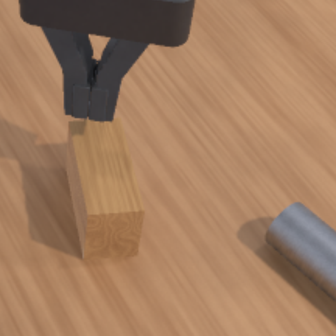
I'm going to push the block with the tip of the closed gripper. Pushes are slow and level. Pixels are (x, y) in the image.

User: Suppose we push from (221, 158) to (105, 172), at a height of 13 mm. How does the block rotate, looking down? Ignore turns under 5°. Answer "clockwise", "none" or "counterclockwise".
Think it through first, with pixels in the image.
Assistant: In the image, it goes mostly left.
The center of mass is at (102, 187). Projected to the push's height, it's at (101, 192).
The push's line passes above the center of mass.
Pushing left, above the center of mass, turns it counterclockwise.
Answer: counterclockwise
